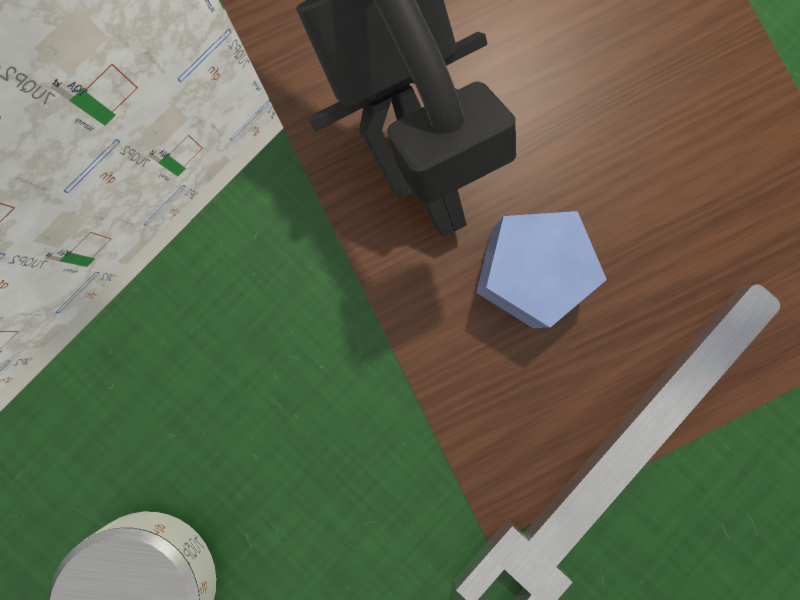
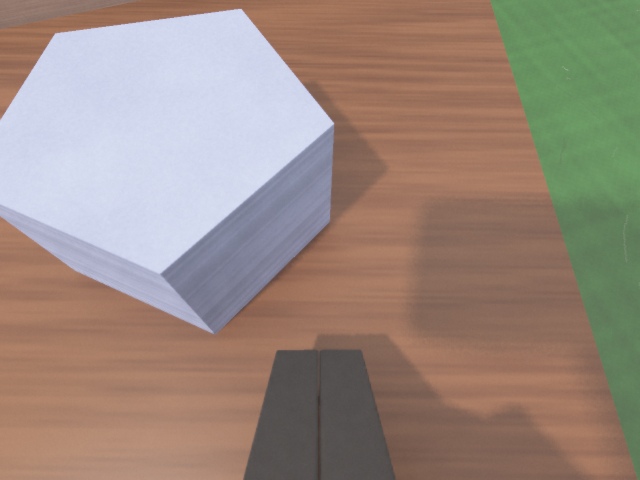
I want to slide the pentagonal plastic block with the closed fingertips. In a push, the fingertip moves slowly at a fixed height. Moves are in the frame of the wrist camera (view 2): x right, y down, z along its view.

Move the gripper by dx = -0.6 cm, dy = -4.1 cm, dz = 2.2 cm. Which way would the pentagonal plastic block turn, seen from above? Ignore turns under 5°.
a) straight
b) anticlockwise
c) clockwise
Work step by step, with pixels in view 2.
The push goes from [319, 380] to [295, 189].
In view 2, it goes mostly up.
The center of mass is at [182, 169]. Projected to the push's height, it's at [191, 186].
The push's line passes right of the center of mass.
Pushing up, right of the center of mass, turns it counterclockwise.
Answer: b
